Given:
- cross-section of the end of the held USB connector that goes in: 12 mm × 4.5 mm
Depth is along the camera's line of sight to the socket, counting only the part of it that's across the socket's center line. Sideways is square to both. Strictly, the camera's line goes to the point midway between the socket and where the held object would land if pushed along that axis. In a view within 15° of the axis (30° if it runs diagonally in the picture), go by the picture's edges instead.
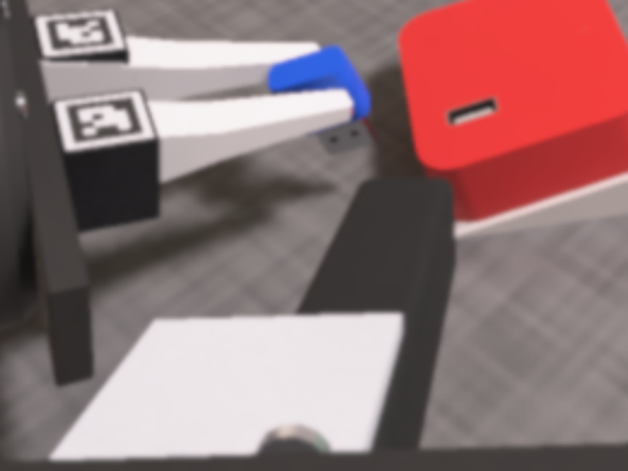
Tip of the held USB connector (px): [352, 143]
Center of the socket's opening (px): [471, 111]
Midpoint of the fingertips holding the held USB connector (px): [334, 80]
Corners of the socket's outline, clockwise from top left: [447, 112], [493, 97], [497, 110], [449, 125]
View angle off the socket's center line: 48°
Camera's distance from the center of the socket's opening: 24.6 cm
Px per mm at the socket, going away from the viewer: 2.6
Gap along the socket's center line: 2.1 mm
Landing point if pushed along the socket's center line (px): [355, 149]
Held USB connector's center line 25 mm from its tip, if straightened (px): [316, 71]

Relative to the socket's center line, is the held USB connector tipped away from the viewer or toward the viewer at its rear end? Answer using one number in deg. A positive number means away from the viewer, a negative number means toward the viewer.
-4

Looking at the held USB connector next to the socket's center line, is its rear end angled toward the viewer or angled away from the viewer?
Toward

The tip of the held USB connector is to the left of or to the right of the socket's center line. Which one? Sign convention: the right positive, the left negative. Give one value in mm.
-30.4

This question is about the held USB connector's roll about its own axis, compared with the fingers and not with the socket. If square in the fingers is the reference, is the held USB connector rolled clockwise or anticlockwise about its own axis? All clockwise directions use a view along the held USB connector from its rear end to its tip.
Clockwise

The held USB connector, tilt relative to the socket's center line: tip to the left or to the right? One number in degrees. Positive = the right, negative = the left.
4

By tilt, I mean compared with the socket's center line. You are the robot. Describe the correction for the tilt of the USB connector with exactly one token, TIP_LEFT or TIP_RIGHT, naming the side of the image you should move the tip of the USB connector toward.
TIP_LEFT

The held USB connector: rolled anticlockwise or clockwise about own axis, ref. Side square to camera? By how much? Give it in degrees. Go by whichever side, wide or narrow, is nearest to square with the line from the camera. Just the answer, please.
Clockwise, 22°

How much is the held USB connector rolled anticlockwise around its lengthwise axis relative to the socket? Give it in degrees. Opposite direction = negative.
-5
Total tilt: 6°
